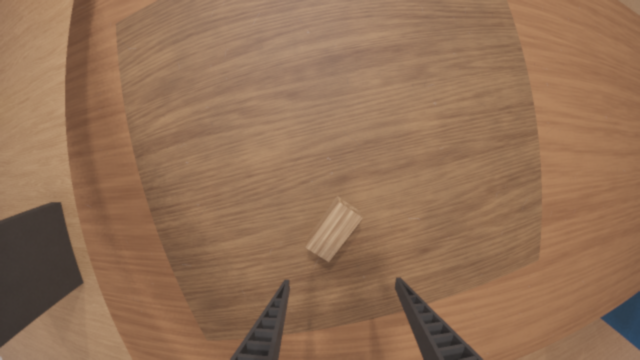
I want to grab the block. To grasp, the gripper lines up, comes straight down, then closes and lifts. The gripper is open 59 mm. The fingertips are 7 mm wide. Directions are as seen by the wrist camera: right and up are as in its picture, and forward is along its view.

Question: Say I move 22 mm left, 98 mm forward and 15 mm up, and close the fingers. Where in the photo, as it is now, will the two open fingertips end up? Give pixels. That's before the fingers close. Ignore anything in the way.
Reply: (276, 227) and (342, 227)

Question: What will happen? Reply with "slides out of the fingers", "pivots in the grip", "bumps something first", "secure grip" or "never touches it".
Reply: bumps something first

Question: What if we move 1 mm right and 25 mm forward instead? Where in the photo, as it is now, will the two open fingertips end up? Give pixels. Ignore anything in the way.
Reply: (294, 270) and (386, 269)

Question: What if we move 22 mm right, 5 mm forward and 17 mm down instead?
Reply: (328, 307) and (424, 301)
